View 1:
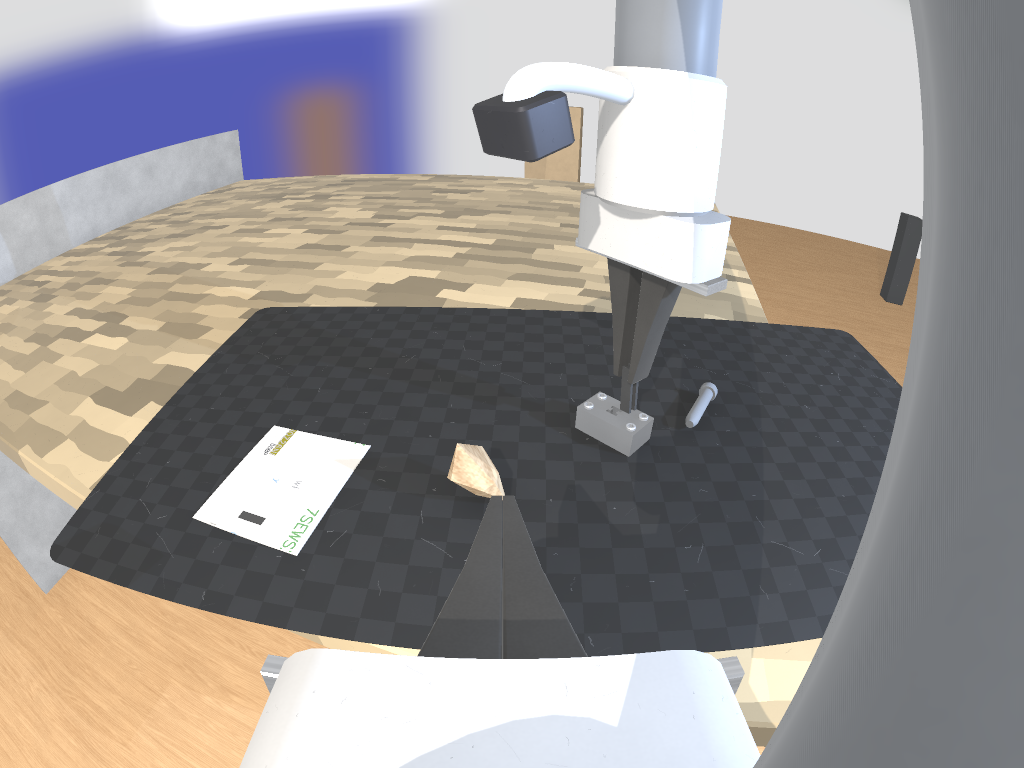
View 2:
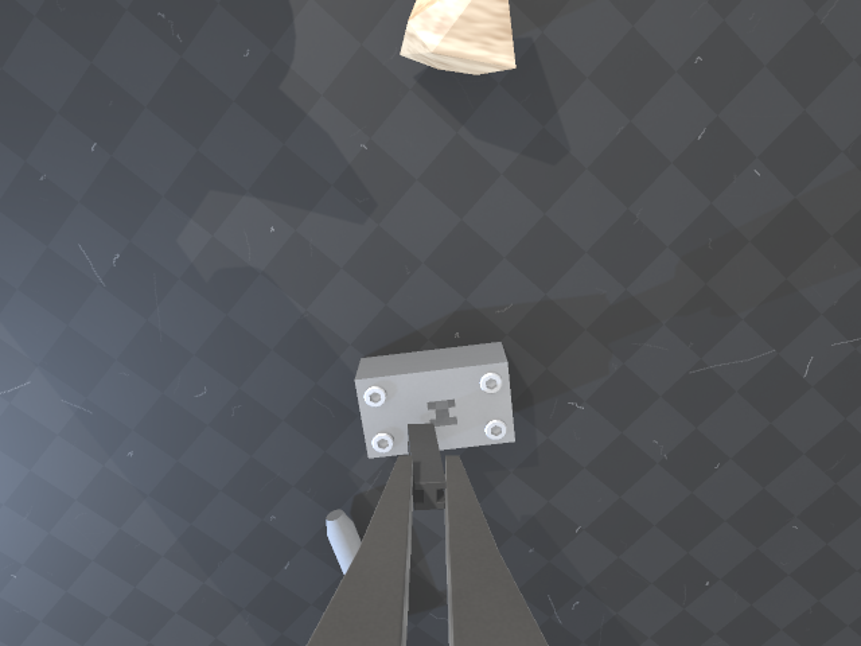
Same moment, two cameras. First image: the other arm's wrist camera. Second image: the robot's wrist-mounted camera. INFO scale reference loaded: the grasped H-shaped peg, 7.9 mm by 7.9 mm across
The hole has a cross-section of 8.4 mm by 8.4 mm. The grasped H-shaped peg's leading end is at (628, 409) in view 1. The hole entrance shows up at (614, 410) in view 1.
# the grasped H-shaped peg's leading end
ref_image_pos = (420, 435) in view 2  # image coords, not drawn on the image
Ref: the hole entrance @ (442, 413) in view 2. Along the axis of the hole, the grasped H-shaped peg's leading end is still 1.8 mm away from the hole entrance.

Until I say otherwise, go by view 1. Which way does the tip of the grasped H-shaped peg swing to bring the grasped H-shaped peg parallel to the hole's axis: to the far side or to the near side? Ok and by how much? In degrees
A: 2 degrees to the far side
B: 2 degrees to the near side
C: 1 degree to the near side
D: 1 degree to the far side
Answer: A

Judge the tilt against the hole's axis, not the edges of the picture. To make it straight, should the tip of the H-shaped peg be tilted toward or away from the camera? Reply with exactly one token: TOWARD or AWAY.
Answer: AWAY

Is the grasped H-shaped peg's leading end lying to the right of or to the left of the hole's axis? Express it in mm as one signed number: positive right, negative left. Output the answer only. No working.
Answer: 9.1

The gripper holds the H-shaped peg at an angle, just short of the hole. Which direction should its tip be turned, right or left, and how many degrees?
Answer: Left, 5 degrees

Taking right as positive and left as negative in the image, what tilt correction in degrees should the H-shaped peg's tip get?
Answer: -5°
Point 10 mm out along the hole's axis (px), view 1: (616, 398)
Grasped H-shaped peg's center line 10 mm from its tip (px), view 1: (629, 396)
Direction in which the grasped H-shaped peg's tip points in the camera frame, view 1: [0.05, 0.87, 0.49]
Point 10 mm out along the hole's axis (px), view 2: (442, 429)
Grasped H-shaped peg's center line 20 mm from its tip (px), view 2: (425, 469)
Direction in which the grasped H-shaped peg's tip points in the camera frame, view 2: [-0.10, -0.28, 0.95]
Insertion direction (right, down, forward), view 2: [-0.01, -0.30, 0.95]
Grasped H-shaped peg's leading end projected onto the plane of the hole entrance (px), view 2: (420, 432)
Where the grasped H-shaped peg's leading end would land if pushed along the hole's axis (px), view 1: (627, 411)
